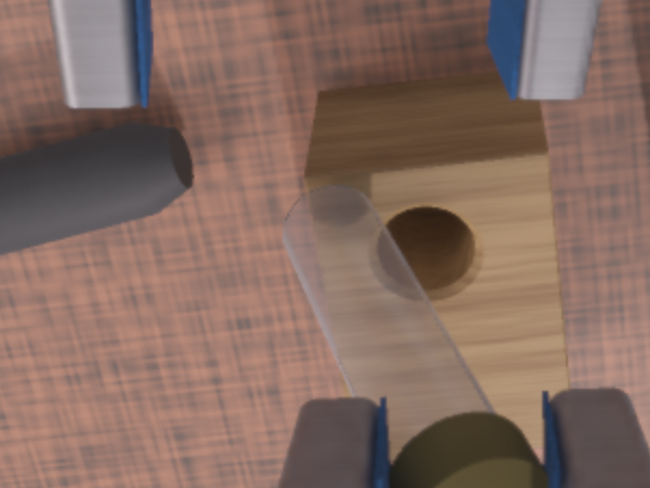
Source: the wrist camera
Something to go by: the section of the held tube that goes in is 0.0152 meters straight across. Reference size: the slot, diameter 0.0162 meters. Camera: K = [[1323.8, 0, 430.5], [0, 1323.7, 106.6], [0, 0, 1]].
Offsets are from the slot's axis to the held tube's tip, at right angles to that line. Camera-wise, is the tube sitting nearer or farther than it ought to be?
nearer
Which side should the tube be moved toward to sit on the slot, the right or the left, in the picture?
right
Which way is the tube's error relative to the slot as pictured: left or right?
Left
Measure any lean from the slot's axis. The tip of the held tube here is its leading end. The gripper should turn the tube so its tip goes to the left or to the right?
So the tip goes to the right.
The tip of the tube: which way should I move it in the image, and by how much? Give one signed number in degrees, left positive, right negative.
-19°
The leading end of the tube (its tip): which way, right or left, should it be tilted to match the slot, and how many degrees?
Right, 19°
